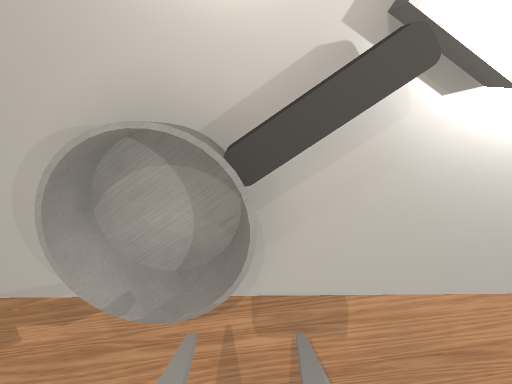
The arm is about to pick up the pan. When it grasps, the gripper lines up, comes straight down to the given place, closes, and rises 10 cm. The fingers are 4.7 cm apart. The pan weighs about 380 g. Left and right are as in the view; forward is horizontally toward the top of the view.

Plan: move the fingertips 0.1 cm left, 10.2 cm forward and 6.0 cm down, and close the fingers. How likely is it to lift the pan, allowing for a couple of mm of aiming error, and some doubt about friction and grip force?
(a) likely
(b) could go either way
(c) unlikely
c
